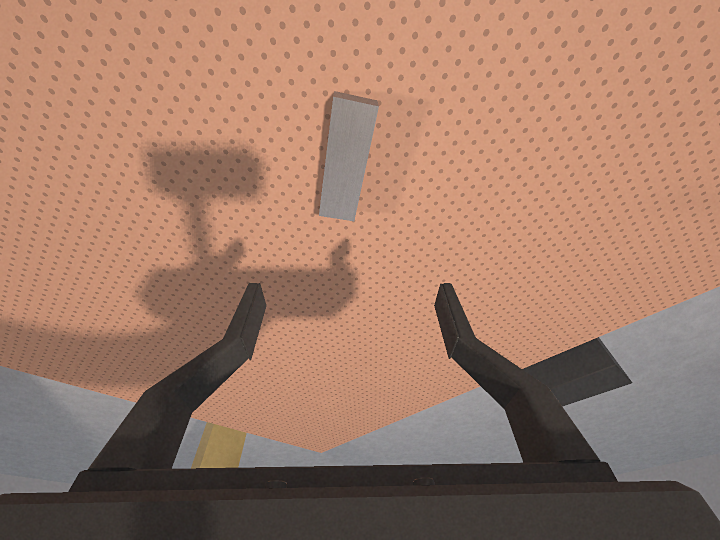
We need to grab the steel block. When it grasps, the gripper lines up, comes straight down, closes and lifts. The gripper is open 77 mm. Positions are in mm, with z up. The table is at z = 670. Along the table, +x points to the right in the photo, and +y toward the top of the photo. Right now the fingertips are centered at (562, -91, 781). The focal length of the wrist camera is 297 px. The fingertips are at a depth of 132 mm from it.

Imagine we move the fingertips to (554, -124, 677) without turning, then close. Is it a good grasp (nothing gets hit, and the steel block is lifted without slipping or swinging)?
No

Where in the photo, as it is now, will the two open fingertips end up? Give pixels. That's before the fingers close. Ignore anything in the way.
(292, 227) and (391, 228)

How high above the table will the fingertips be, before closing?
7 mm
